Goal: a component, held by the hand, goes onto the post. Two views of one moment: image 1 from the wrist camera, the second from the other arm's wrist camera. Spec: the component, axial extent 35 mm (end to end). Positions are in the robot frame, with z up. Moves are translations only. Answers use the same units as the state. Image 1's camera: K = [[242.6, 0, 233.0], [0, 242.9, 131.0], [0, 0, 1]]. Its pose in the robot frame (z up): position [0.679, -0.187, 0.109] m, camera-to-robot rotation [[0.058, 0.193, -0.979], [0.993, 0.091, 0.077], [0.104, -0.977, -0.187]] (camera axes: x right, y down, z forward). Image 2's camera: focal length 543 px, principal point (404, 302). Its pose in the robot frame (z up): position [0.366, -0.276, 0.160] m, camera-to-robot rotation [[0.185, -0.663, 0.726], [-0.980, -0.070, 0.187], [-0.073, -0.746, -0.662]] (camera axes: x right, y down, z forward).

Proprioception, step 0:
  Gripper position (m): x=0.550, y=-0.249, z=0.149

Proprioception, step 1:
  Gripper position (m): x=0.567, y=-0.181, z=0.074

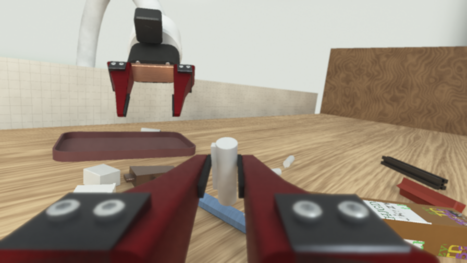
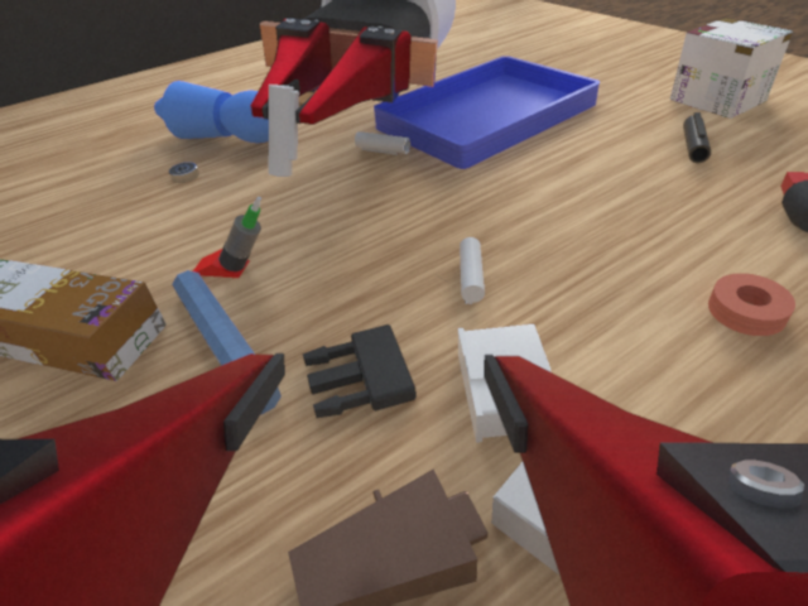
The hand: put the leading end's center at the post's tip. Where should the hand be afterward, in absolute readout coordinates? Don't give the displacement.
x=0.563, y=-0.170, z=0.064

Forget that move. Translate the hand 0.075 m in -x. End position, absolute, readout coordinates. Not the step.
x=0.492, y=-0.181, z=0.074
